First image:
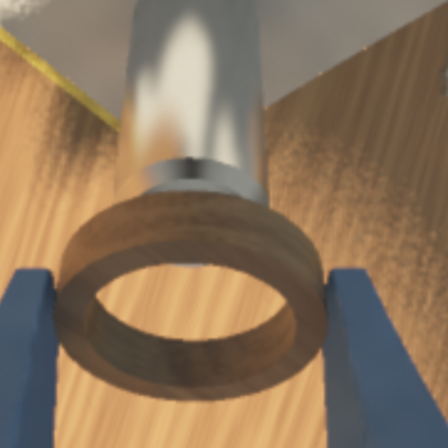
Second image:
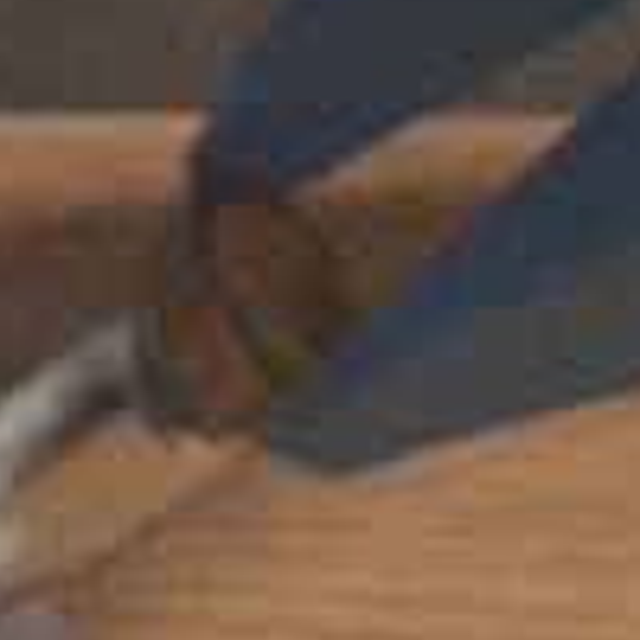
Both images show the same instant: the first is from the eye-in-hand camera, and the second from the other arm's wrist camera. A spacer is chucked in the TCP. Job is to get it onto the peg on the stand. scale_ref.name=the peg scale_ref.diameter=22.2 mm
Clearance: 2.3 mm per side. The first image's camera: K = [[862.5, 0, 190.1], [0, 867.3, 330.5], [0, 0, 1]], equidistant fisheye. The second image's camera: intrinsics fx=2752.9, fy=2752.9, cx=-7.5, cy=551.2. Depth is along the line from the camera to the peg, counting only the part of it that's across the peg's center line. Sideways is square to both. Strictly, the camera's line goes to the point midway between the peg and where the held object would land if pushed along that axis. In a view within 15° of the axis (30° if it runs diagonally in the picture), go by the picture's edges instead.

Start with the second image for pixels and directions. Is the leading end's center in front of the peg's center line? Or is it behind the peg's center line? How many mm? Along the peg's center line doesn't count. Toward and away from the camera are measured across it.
0.3 mm behind
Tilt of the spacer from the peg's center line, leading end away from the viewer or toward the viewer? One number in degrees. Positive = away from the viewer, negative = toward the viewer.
+1
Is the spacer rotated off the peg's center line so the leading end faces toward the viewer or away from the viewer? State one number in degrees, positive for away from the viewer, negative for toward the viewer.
+1
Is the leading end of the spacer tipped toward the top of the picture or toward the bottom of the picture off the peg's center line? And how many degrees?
0°
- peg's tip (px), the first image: [190, 225]
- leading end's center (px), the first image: [191, 281]
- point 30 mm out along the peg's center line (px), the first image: [186, 418]
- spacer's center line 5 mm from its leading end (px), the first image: [190, 312]
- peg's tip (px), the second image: [183, 379]
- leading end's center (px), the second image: [243, 335]
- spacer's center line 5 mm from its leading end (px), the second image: [274, 313]
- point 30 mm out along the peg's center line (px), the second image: [375, 241]
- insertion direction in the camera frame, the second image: [-0.68, 0.48, 0.54]
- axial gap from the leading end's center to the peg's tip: 9.5 mm
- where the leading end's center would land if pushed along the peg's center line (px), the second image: [184, 378]
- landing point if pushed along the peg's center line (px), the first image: [192, 226]
